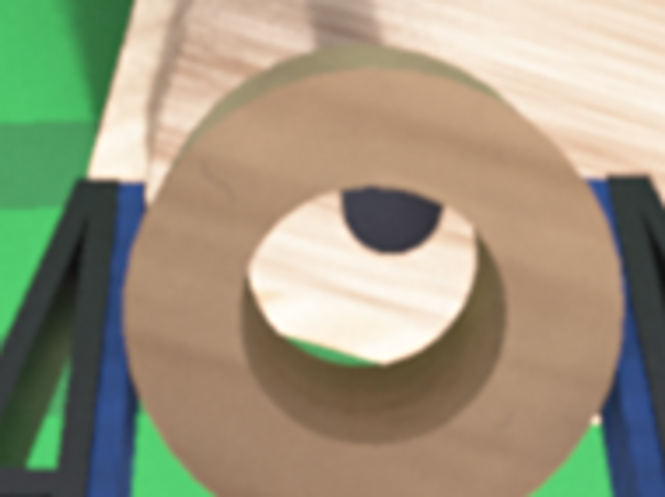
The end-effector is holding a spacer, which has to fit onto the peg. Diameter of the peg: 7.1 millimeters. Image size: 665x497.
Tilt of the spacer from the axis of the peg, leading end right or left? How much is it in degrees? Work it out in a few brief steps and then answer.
Leading end at (361, 255)
10 mm back along its center line: (368, 291)
If it were straight, that would be at (368, 291)
The difference has a component of 0.2 px right
At about 16.37 px/mm, that's 0.2 / 16.37 = 0.0 mm
Its back end leans asin(0.0 / 10) = 0° that way
Final answer: 0°
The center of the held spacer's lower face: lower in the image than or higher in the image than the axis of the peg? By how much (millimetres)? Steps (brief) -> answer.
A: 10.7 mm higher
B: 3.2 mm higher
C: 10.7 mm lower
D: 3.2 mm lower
Leading end at (361, 255), peg at (392, 205)
Gap along the axis ≈ 1.3 mm
Pushed straight on, it lands at (360, 250)
Its miss has a component of 45.4 px toward the bottom of the picture
Scale that way ≈ 14.37 px/mm
Offset = 45.4 / 14.37 = 3.2 mm
Final answer: D
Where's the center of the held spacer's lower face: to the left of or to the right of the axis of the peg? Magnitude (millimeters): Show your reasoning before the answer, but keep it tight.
Leading end at (361, 255), peg at (392, 205)
Gap along the axis ≈ 1.3 mm
Pushed straight on, it lands at (360, 250)
Its miss has a component of 31.0 px left
Scale that way ≈ 14.67 px/mm
Offset = 31.0 / 14.67 = 2.1 mm
Final answer: Left, 2.1 mm
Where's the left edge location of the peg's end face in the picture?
(340, 205)
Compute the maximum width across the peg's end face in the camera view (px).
104 px
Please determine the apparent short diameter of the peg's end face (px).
101 px
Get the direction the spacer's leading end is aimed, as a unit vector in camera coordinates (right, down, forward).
[0.00, -0.21, 0.98]
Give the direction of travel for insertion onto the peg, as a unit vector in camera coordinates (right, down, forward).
[0.00, -0.21, 0.98]
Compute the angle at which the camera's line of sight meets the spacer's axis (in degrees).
13°
